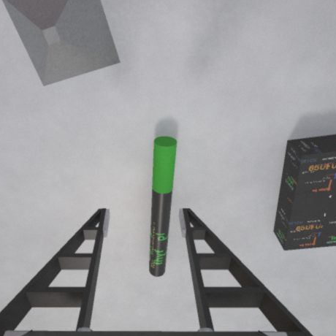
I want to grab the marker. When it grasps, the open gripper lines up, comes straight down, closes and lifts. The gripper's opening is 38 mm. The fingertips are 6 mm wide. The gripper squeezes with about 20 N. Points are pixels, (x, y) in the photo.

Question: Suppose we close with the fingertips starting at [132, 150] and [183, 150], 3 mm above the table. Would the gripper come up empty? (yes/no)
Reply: no
